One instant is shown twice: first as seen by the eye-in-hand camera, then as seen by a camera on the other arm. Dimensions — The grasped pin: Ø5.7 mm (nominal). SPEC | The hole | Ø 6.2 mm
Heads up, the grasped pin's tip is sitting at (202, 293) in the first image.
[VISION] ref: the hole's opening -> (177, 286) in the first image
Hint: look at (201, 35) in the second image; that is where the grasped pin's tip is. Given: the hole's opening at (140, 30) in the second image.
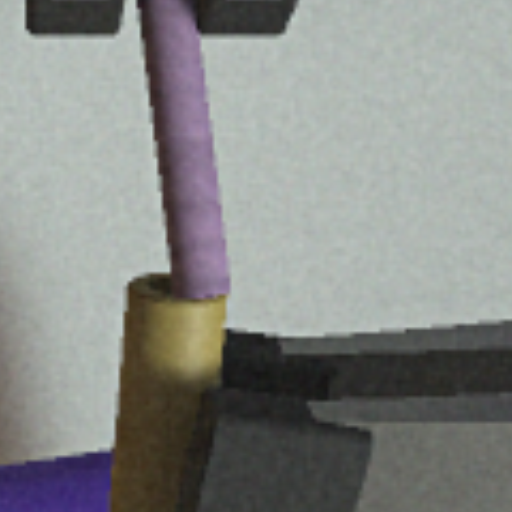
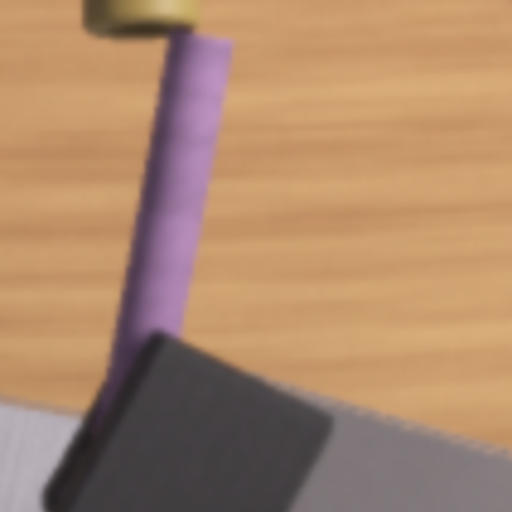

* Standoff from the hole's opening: 0.9 mm
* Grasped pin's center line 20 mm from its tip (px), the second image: (160, 264)
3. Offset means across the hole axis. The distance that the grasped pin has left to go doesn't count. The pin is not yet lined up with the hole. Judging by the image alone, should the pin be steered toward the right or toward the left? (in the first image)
Toward the left
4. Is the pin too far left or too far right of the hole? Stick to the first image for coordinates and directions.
right
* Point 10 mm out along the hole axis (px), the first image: (185, 190)
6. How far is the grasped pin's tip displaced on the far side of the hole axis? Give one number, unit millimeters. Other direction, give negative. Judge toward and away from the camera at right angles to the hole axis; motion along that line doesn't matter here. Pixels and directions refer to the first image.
-4.7
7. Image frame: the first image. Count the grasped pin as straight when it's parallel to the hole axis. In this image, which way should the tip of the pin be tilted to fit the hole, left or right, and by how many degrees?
Left, 12 degrees
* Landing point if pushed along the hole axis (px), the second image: (201, 25)
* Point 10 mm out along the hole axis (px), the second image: (143, 145)
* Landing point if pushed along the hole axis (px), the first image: (201, 302)
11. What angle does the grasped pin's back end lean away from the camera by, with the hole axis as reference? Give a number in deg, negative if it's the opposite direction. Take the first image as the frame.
9
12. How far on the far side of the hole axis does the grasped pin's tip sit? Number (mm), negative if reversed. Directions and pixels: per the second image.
-1.4
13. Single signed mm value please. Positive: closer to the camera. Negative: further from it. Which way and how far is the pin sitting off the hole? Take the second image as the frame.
1.4
